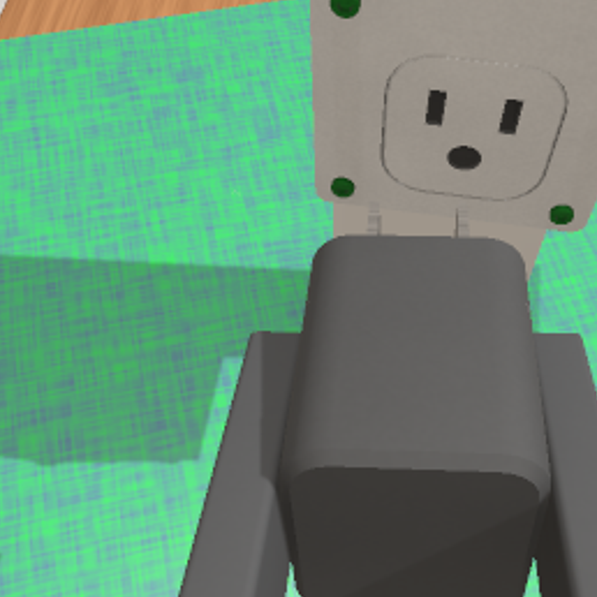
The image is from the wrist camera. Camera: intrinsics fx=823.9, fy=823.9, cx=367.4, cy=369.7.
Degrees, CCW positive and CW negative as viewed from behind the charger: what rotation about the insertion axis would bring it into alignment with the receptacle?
-4°
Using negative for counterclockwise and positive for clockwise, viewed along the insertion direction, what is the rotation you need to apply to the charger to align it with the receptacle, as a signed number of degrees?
+4°
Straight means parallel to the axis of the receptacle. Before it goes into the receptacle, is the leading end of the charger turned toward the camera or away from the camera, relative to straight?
away
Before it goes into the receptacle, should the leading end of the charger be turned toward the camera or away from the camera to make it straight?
toward
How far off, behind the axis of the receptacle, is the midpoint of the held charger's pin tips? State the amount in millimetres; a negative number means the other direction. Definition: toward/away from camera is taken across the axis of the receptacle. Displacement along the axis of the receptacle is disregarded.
-5.2
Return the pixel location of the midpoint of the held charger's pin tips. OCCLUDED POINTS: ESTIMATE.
(416, 245)
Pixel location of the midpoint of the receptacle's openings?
(468, 134)
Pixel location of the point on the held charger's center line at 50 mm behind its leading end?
(411, 526)
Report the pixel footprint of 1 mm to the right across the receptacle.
5.8
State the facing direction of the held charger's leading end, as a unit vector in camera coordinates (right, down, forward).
[0.05, -0.73, 0.68]
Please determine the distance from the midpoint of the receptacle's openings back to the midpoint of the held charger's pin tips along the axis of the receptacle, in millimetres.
28.9 mm
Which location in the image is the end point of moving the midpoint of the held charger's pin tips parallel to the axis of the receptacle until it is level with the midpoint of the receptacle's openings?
(434, 109)
